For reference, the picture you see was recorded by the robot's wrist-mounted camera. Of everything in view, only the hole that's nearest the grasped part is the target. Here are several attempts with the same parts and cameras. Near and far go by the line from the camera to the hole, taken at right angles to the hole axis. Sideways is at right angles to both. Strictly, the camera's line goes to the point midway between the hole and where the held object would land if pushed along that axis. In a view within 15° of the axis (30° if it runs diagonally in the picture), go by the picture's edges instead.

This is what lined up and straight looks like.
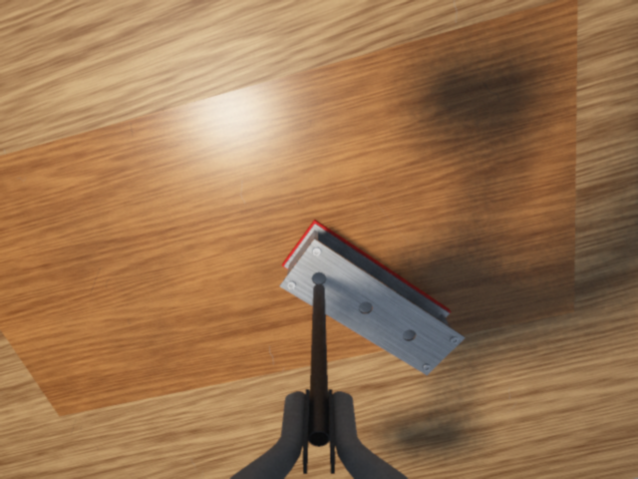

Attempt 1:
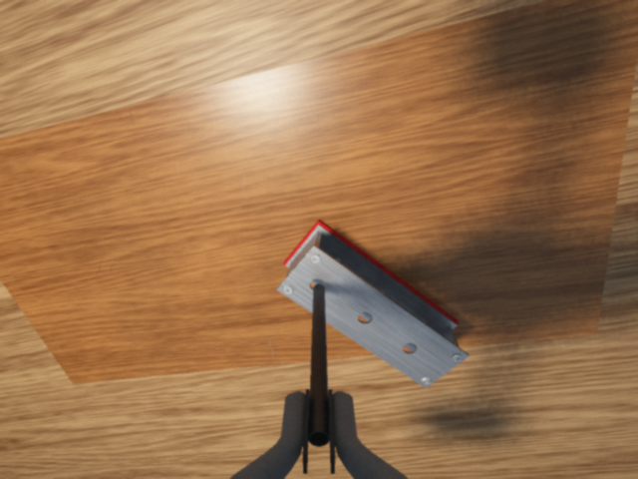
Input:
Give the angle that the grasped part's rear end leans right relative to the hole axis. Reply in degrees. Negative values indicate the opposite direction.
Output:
5

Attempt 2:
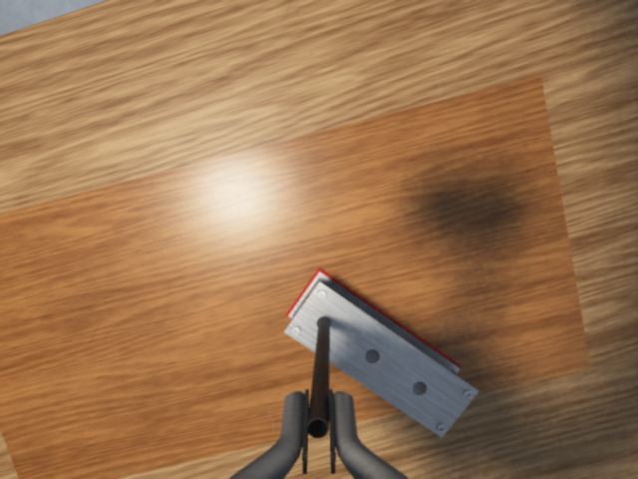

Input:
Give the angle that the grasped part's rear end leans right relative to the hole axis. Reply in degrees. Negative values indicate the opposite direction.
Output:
-2

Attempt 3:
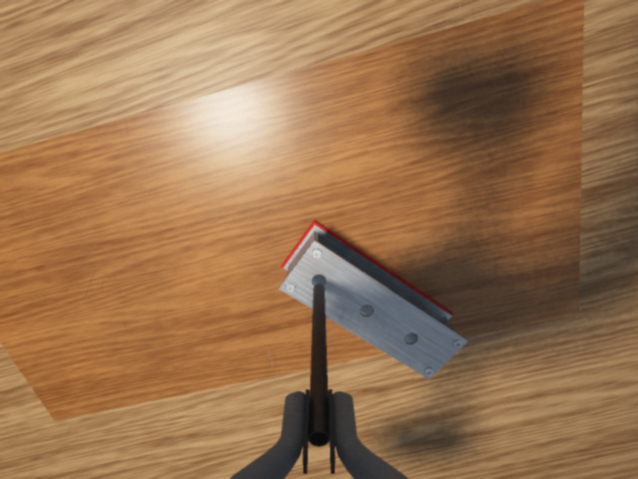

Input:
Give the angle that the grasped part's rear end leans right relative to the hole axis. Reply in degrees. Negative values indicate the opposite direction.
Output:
0

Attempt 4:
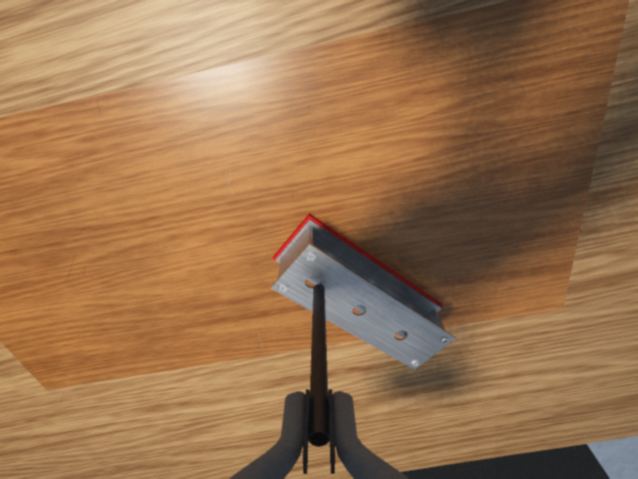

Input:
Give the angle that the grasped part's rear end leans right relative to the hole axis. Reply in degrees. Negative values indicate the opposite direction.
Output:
-1

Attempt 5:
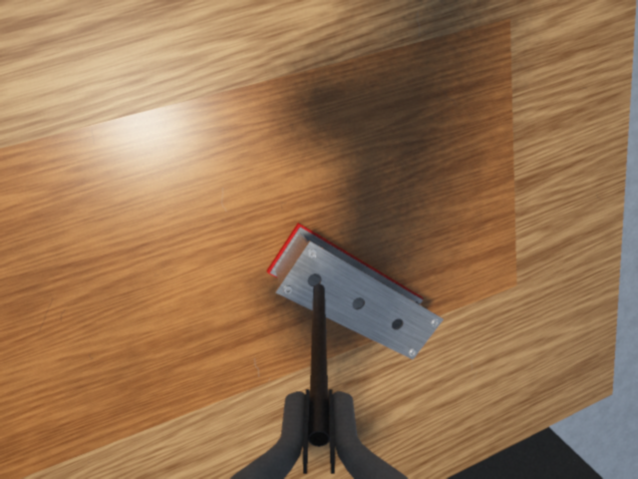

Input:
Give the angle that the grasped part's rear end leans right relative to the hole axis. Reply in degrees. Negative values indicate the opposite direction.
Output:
-14

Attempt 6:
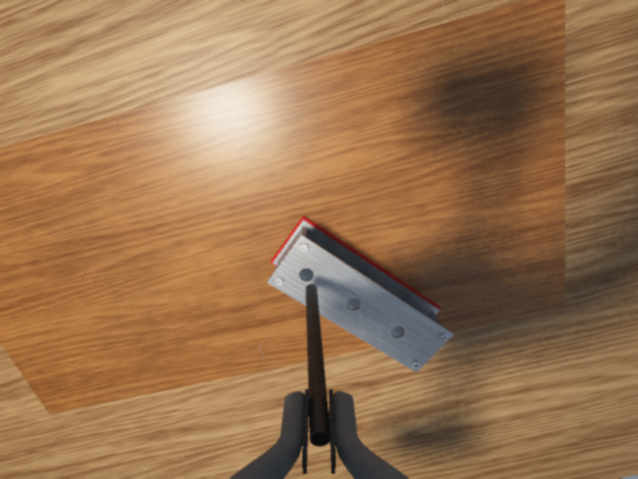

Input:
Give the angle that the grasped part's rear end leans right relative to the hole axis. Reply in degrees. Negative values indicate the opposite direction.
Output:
3

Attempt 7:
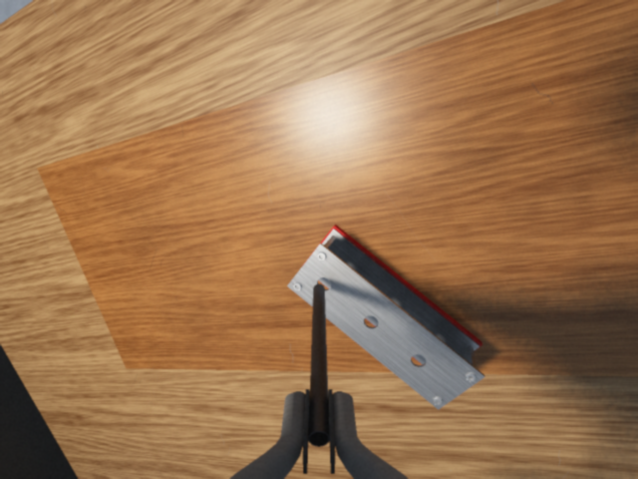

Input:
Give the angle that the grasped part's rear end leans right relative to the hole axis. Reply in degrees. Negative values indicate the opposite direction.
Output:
16
